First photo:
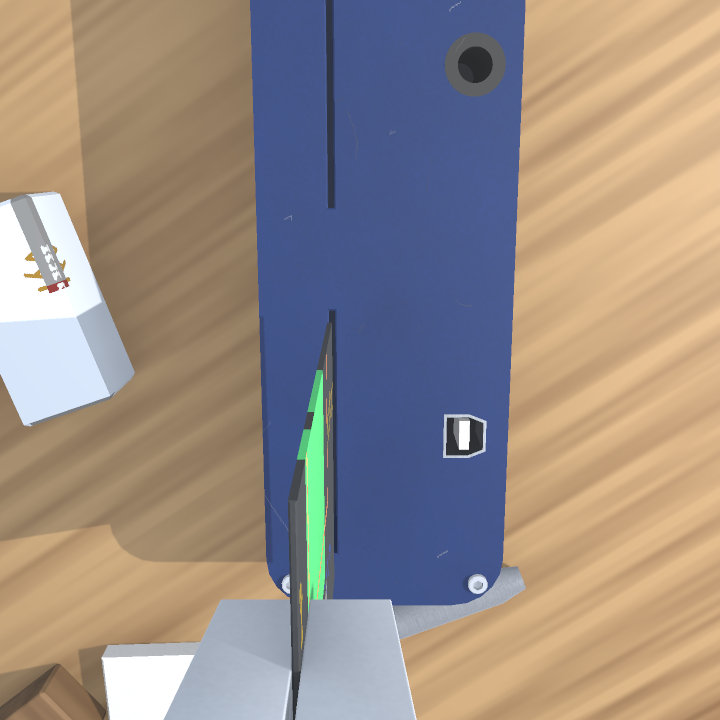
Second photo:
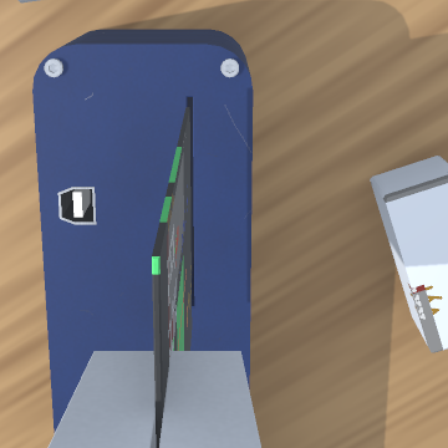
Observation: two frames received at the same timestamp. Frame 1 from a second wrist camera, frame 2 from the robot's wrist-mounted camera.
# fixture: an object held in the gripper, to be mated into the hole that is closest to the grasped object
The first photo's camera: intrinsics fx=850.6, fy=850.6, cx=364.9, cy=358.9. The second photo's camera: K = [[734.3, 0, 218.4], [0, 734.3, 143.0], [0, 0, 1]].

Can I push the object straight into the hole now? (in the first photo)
Yes. It's lined up and straight, so push it straight in.
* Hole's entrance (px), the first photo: (333, 436)
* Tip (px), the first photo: (330, 454)
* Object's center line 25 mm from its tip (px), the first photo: (325, 505)
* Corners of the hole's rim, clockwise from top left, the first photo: (328, 315), (335, 315), (336, 549), (331, 549)
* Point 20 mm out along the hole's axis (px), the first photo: (329, 469)
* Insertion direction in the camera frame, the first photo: [0.00, -0.23, 0.97]
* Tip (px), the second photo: (189, 221)
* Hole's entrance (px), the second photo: (191, 205)
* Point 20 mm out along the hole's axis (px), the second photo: (187, 235)
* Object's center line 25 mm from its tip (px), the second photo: (184, 264)
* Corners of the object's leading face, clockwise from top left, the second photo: (186, 113), (190, 113), (192, 322), (188, 322)
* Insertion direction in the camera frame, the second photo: [0.00, -0.25, 0.97]
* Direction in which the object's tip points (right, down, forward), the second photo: [0.00, -0.24, 0.97]
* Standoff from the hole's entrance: 11.4 mm
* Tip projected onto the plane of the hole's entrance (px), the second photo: (191, 205)
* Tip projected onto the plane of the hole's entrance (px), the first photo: (333, 436)
